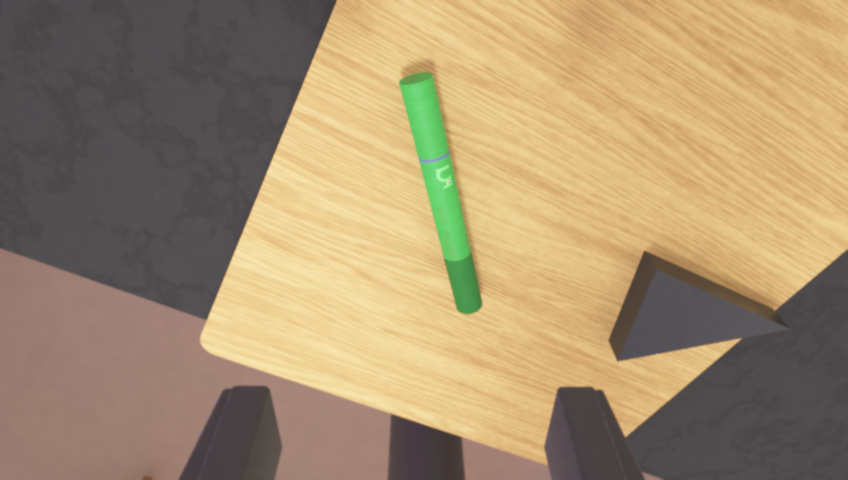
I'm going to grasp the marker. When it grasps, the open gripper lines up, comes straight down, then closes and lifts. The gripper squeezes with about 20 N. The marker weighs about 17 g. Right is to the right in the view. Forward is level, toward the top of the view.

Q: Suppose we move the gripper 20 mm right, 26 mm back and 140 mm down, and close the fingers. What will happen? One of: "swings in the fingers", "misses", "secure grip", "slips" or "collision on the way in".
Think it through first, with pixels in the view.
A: Open fingertips: (386, 219) and (523, 220)
Their height above the table: 22 mm
Way in: clear.
Between the pads: nothing. They close 6 mm short of it.
Answer: misses

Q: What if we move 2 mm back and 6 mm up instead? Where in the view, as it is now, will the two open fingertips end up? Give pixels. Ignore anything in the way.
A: (272, 442) and (554, 442)

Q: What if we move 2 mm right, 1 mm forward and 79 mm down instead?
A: (329, 242) and (512, 243)

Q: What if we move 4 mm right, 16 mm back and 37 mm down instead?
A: (320, 356) and (531, 357)

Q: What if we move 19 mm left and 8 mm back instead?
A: (209, 437) and (474, 437)

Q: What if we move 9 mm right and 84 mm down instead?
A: (349, 238) and (528, 239)
